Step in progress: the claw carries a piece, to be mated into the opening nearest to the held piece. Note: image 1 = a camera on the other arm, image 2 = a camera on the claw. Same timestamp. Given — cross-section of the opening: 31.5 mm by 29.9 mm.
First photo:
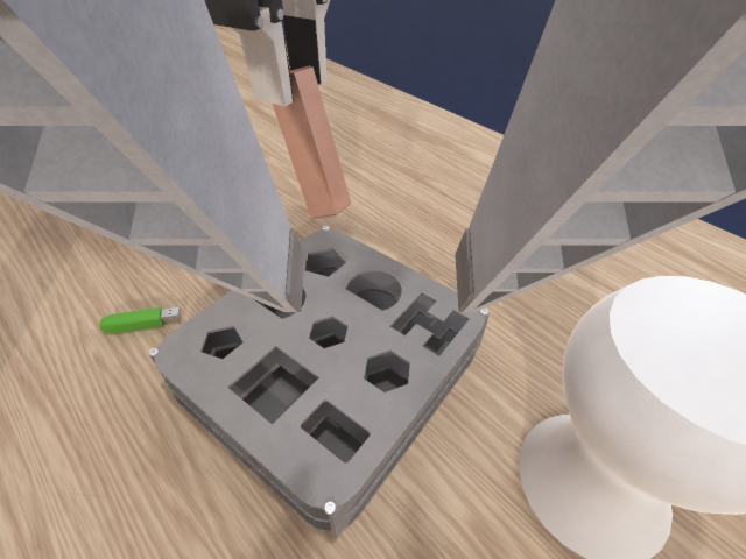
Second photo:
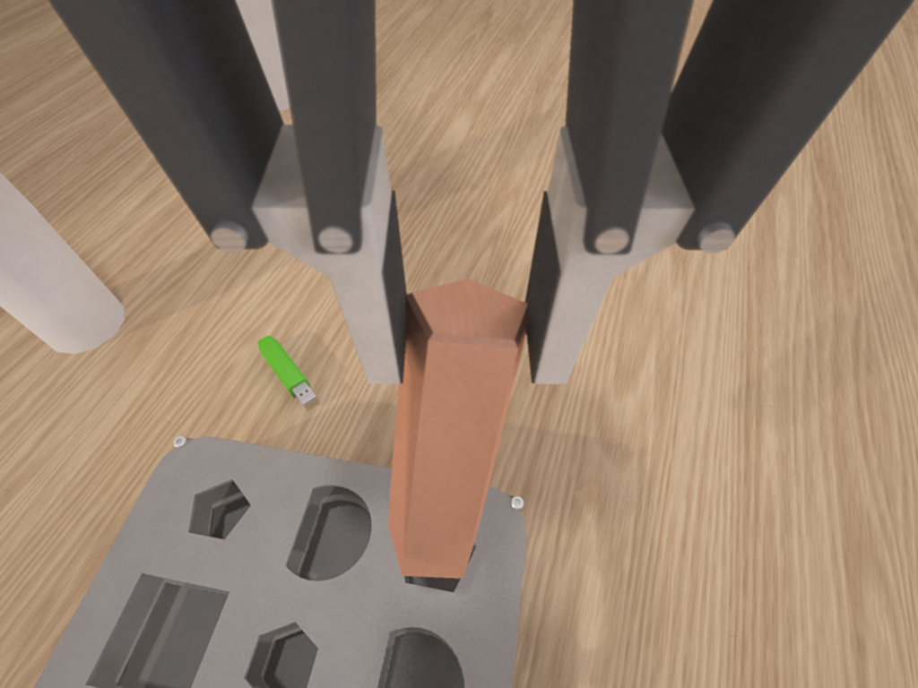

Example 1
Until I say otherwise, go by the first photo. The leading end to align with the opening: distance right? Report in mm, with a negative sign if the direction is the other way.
-6.9
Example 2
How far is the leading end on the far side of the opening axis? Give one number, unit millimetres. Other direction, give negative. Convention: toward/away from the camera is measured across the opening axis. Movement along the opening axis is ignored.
-3.8
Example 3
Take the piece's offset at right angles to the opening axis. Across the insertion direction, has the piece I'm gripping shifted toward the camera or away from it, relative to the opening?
It has shifted toward the camera.
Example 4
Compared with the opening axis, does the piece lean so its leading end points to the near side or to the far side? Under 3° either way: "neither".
near side
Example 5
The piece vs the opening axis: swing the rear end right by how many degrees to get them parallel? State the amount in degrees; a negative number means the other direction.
12
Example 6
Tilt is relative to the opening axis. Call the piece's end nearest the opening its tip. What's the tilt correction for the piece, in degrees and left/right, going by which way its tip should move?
12° left
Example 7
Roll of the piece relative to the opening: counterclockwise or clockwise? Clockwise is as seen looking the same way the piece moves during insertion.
counterclockwise
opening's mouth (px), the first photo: [323, 261]
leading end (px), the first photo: [329, 210]
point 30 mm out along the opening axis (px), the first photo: [320, 230]
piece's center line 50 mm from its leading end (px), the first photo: [305, 134]
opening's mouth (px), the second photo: [436, 551]
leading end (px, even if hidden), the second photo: [432, 541]
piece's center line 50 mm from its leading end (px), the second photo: [451, 425]
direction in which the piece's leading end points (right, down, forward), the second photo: [-0.13, 0.82, 0.56]
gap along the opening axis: 49.2 mm
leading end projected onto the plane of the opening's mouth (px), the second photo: [437, 572]
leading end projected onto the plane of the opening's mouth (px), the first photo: [333, 264]
